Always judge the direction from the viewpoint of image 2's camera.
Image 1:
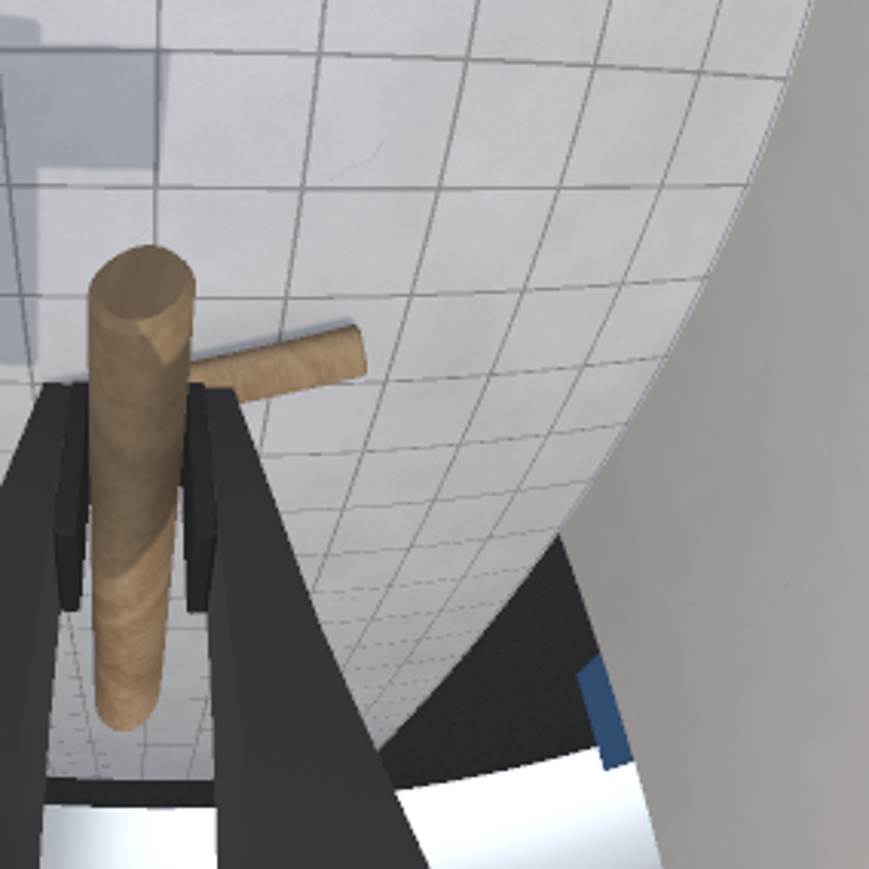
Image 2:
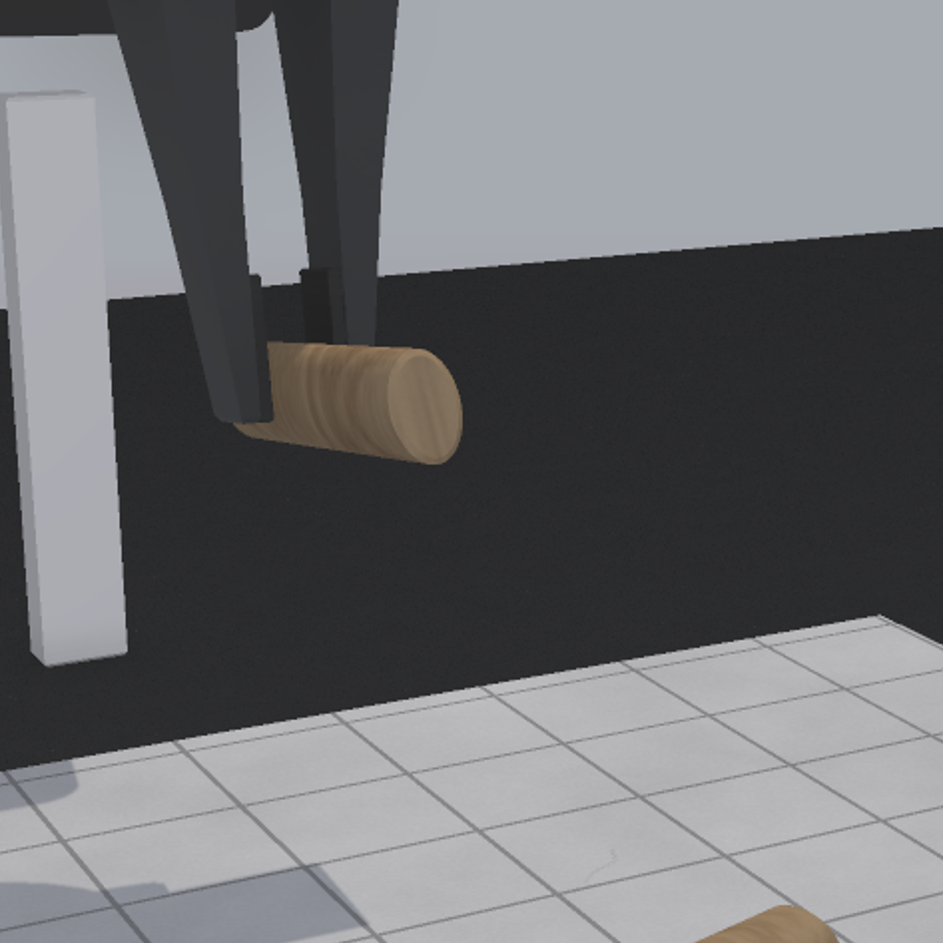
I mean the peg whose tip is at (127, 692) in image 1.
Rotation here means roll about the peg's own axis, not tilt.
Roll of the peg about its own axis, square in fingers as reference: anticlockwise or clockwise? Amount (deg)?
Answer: Anticlockwise, 10 degrees
